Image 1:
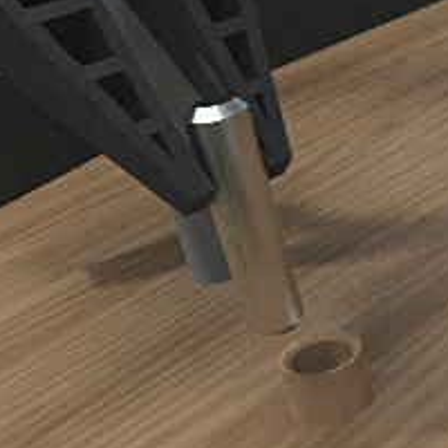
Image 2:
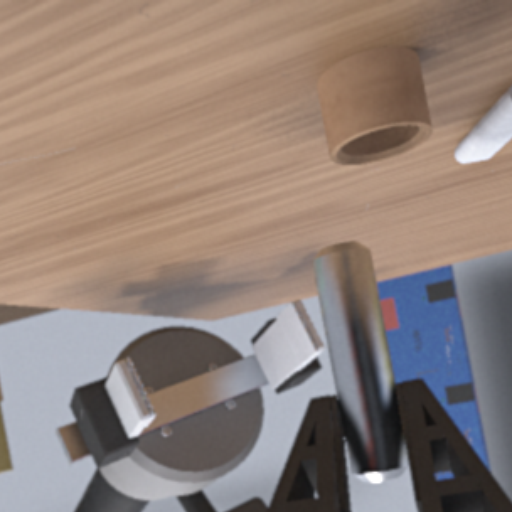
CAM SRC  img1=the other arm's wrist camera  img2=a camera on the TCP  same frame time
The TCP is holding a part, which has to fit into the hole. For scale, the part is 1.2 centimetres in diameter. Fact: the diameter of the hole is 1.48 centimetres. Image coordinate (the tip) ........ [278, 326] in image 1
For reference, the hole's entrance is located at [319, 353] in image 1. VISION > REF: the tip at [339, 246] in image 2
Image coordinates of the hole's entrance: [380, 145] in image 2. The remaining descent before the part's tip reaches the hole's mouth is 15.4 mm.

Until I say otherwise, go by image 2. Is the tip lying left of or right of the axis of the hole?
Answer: Left
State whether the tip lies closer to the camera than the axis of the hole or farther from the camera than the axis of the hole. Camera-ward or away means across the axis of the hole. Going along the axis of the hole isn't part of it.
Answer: Farther
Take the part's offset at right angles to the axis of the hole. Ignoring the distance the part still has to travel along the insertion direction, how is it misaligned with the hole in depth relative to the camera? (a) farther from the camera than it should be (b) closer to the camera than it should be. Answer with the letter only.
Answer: a
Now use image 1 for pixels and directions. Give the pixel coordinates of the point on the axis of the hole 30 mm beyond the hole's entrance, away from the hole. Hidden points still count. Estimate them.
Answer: [287, 233]
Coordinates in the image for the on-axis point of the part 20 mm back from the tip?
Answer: [252, 238]
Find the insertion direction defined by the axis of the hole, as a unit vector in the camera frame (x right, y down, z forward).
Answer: [0.18, 0.86, 0.48]
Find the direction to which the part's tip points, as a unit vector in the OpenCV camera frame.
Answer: [0.18, 0.86, 0.48]
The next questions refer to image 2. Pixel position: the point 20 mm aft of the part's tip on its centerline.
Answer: [357, 344]
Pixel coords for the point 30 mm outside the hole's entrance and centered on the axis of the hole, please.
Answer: [410, 302]
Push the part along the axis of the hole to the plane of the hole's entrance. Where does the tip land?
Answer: [324, 171]
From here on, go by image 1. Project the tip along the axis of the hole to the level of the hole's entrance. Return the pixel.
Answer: [296, 388]
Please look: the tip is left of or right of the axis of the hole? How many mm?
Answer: 7.0 mm left
